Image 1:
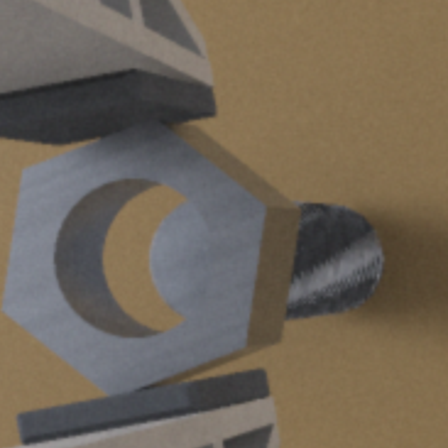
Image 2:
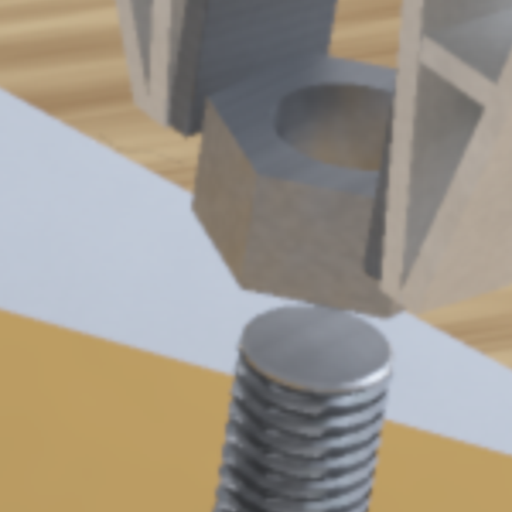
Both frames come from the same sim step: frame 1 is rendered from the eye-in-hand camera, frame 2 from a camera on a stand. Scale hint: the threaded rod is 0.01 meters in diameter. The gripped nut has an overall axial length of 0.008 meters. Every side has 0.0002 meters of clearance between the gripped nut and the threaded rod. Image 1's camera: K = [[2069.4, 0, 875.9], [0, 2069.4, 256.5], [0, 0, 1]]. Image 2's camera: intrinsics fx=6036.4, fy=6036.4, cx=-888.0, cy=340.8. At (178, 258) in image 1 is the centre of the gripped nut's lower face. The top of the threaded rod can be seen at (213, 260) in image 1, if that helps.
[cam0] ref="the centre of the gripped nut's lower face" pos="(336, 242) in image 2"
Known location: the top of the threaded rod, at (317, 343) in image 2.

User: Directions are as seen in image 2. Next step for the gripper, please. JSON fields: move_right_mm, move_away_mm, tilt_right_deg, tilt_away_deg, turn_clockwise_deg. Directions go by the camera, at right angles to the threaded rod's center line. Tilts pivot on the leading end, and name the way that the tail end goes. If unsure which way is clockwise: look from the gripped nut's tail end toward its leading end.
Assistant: {"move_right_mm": -0.1, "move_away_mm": 0.1, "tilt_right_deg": 0, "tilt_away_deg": 0, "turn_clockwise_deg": 0}
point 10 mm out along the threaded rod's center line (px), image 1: (166, 260)
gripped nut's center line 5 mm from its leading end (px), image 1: (152, 258)
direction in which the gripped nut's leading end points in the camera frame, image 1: [0.00, 0.00, 1.00]
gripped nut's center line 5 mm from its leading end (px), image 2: (347, 174)
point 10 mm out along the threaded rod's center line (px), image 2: (340, 209)
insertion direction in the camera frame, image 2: [-0.03, 0.84, 0.55]
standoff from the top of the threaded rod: 7.6 mm
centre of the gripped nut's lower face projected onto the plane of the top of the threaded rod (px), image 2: (319, 344)
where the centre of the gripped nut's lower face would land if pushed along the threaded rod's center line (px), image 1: (213, 258)
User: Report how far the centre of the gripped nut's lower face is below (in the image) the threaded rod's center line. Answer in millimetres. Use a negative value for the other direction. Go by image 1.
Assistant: -0.1
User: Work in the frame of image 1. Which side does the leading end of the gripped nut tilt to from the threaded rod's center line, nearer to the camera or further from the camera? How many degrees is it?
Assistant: 0°
